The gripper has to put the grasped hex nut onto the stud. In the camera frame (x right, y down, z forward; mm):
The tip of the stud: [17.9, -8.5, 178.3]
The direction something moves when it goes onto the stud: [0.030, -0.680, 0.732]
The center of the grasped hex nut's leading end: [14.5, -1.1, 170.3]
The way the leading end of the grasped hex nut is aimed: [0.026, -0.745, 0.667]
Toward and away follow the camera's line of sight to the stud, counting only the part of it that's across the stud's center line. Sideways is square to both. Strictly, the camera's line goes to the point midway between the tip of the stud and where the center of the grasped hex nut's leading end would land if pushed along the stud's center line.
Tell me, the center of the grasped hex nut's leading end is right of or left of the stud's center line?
left

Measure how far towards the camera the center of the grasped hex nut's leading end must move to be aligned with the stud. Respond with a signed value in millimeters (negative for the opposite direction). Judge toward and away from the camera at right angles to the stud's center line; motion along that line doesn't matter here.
-0.4

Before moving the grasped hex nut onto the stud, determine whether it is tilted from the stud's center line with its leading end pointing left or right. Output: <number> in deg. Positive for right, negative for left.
0

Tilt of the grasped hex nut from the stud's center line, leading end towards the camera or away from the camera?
towards
